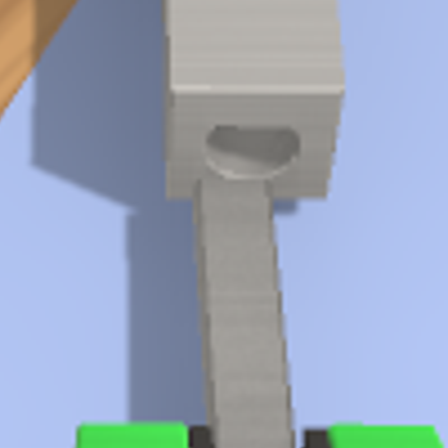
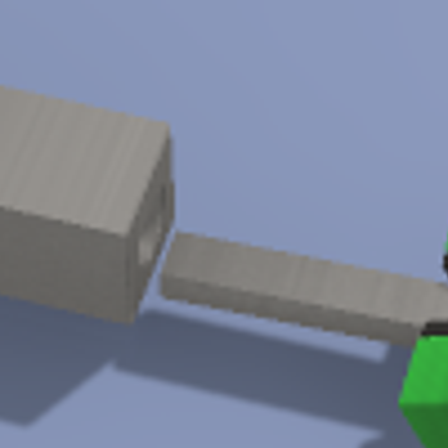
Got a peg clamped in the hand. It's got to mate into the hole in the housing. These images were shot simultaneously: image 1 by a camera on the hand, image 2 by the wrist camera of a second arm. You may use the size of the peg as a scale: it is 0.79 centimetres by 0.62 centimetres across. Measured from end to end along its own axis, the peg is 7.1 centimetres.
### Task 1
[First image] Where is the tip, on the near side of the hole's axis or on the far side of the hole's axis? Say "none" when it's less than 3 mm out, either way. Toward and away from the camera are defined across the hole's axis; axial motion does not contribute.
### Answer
Far side
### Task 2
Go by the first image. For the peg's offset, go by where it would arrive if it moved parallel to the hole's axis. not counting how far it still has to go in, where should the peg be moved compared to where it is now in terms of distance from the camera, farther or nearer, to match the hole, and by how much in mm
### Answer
nearer, 3.7 mm
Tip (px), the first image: [231, 192]
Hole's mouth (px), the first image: [251, 148]
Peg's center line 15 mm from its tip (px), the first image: [240, 312]
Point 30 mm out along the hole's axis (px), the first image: [265, 404]
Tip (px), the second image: [168, 264]
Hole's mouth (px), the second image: [152, 226]
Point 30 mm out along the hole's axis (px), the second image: [410, 285]
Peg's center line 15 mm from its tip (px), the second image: [296, 289]
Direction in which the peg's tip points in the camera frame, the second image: [-0.97, -0.20, 0.15]
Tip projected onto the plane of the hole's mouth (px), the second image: [148, 259]
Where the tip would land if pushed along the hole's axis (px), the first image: [230, 174]
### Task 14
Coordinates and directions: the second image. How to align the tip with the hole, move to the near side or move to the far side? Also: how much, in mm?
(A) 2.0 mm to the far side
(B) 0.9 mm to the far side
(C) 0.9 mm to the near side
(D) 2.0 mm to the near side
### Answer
D
